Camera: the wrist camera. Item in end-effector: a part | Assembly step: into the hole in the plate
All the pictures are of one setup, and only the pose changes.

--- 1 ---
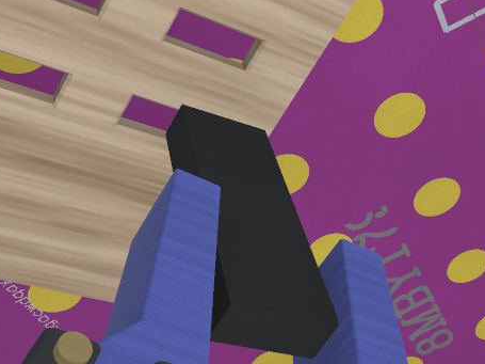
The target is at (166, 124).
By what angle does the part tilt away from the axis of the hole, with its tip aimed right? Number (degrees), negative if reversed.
0
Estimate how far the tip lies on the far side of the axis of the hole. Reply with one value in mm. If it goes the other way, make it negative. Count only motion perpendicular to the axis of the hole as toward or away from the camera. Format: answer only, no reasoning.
-3.2
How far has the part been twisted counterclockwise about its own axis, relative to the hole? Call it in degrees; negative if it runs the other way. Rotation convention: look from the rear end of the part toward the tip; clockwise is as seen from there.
1
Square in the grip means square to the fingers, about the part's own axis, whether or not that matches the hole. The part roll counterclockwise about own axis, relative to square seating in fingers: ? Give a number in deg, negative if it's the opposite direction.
0
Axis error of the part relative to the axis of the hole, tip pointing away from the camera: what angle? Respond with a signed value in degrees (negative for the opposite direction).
0
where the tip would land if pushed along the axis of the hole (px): (207, 103)
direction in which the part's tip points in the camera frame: [-0.22, -0.50, 0.84]

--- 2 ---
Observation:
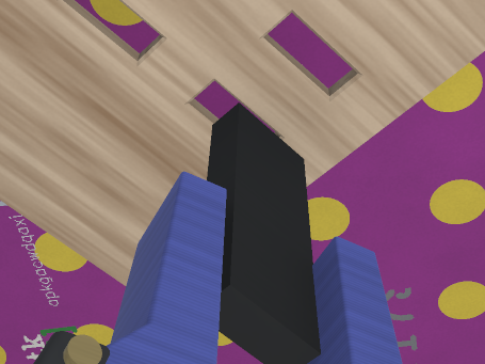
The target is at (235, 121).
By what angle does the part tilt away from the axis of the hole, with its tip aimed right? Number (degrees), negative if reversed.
-1
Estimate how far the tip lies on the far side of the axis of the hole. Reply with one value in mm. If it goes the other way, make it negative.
1.9
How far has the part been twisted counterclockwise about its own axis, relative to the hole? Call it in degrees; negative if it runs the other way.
-1
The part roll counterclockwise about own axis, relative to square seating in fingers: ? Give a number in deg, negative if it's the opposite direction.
-17
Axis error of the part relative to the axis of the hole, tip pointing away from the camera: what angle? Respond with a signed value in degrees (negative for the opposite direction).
2
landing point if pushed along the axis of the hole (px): (259, 129)
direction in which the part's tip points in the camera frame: [0.00, -0.45, 0.89]

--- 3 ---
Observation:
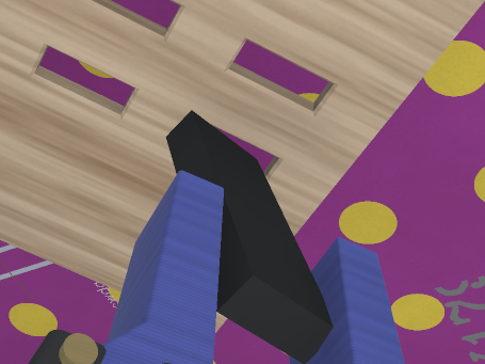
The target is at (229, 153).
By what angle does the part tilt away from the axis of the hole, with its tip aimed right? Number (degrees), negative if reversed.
-18
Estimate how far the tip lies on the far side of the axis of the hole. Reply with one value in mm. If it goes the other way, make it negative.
-3.0
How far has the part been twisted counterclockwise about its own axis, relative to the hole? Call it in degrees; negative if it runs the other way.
-18
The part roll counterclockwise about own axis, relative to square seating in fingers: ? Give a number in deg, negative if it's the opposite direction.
-17
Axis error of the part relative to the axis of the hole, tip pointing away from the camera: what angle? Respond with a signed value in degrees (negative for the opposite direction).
11
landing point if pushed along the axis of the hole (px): (214, 139)
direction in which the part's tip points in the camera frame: [-0.25, -0.39, 0.89]

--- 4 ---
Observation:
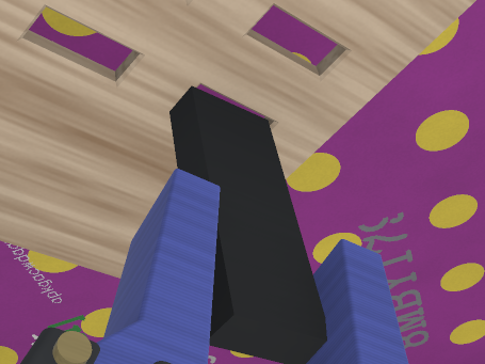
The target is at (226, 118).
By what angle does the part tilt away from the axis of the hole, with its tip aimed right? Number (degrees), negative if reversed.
0
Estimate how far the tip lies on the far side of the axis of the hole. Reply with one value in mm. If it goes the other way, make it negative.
-1.3
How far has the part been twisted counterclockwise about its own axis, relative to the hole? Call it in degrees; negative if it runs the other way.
2
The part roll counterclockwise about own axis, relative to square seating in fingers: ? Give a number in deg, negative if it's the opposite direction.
-9
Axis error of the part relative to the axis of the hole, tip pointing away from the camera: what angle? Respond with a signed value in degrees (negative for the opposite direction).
0
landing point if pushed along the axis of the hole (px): (219, 115)
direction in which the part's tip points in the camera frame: [-0.19, -0.61, 0.77]

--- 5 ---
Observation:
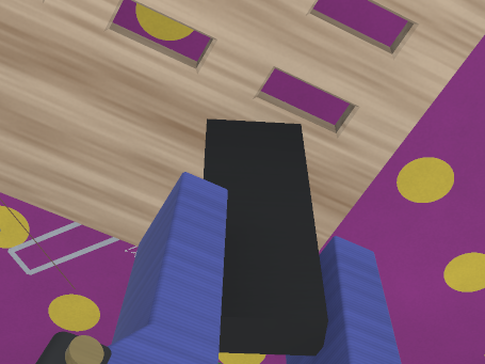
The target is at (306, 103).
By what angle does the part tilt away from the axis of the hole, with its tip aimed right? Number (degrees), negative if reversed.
-2
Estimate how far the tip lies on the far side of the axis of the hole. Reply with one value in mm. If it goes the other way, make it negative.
4.3
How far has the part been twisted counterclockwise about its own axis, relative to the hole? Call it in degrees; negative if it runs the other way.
23
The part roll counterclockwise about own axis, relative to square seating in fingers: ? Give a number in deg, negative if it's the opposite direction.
23
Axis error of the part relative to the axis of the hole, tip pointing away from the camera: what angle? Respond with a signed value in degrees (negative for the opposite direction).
-1
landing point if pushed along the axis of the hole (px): (252, 120)
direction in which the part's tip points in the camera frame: [-0.03, -0.48, 0.88]

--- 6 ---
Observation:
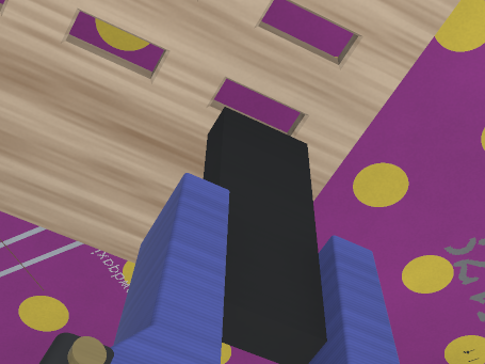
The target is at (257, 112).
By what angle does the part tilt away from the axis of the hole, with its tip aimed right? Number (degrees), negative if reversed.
0
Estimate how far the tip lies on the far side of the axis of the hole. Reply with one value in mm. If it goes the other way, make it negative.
0.0
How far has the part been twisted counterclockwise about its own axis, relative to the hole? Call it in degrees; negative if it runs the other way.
0
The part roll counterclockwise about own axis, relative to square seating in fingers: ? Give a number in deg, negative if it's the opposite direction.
0
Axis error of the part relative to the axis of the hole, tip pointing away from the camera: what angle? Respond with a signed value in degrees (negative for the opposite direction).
0
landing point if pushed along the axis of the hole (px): (257, 112)
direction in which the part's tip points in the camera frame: [0.00, -0.47, 0.88]

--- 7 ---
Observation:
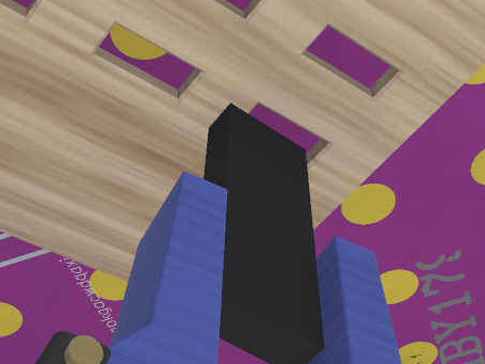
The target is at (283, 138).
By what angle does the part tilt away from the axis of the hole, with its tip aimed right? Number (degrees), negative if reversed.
6
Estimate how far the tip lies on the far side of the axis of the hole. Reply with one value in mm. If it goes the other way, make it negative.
-2.9
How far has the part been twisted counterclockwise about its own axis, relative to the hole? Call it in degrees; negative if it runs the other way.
1
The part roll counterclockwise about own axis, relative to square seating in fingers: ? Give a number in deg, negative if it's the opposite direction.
-8
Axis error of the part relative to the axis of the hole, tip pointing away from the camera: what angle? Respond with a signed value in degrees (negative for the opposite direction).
5
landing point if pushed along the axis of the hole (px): (256, 134)
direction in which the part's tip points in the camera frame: [0.00, -0.47, 0.88]

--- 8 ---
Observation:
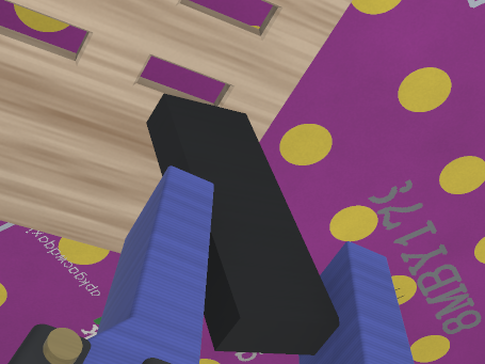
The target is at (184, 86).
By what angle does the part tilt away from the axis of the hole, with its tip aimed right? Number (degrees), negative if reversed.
-11
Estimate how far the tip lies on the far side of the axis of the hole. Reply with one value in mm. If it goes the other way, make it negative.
-5.1
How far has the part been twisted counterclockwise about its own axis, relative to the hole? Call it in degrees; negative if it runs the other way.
-2
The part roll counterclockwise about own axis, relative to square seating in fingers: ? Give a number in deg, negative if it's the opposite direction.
-2
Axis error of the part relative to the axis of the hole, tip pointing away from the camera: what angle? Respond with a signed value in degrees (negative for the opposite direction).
-6
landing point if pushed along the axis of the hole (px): (192, 68)
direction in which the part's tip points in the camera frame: [-0.31, -0.59, 0.75]
